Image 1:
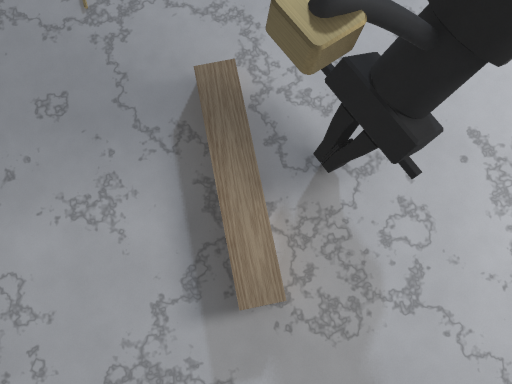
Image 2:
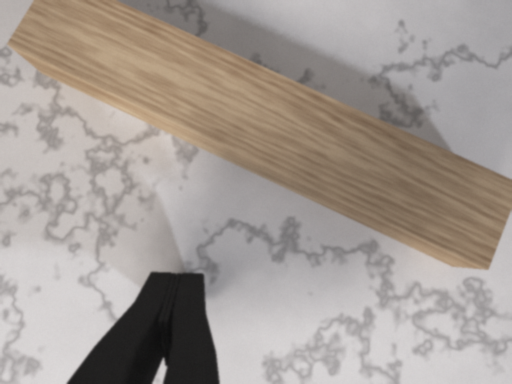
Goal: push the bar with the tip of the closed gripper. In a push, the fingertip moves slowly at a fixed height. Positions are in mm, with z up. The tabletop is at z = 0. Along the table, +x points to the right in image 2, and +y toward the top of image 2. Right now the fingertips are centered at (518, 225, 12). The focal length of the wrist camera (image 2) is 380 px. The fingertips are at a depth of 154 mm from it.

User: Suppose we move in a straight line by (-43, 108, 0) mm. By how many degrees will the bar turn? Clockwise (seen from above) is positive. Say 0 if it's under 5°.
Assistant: 13
